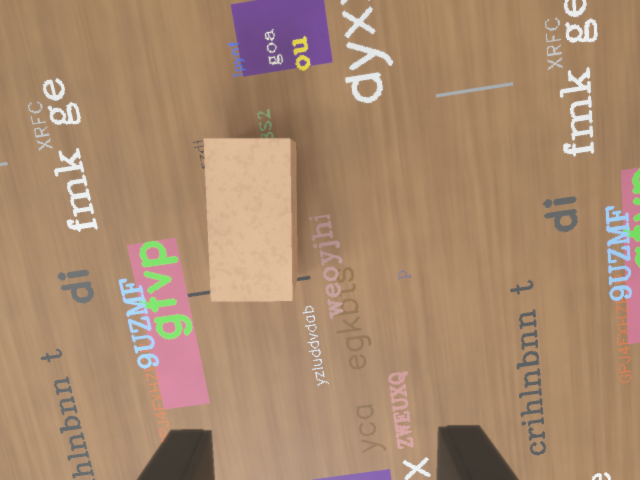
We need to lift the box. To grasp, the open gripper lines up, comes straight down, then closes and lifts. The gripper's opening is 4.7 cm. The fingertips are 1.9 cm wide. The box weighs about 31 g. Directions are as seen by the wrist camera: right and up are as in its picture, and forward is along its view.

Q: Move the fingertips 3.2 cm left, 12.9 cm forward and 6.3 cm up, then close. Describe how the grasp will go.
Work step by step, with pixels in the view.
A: Open fingertips: (208, 211) and (304, 209)
Their height above the table: 2.1 cm
Way in: clear.
The fingers overlap it by 2.6 cm from their tips.
Width at the pads: 3.6 cm
Once gripped, the pads press on it head-on.
Weight: about 31 g
Center of mass: (256, 216), 0.3 cm horizontally from the middle of where it's gripped
The pads can hold that.
Answer: It's held firmly, and lifts cleanly.
